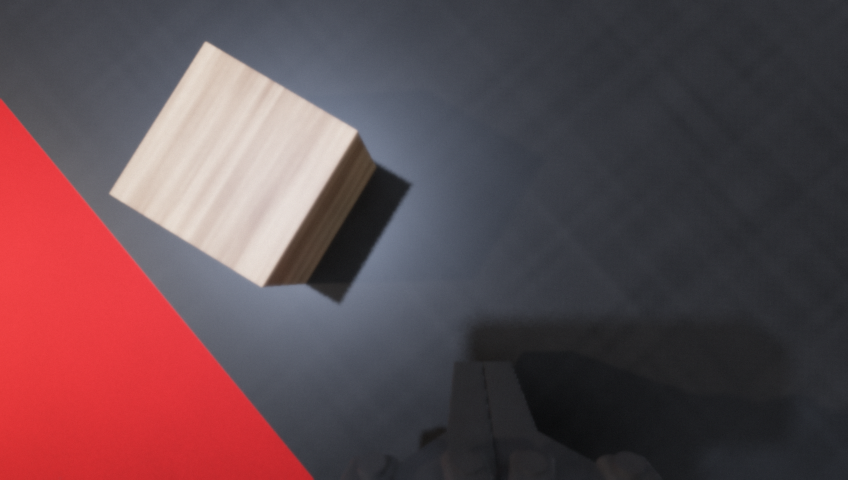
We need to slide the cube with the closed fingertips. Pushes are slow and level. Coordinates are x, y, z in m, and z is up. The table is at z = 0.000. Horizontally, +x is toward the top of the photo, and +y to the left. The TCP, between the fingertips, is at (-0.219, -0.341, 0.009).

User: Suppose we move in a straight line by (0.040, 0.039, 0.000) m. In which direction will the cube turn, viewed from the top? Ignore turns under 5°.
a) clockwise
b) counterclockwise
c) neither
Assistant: c

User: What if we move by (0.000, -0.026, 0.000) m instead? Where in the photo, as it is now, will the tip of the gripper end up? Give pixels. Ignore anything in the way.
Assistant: (599, 402)

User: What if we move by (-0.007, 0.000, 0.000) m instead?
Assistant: (481, 436)

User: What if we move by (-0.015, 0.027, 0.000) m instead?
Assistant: (357, 470)
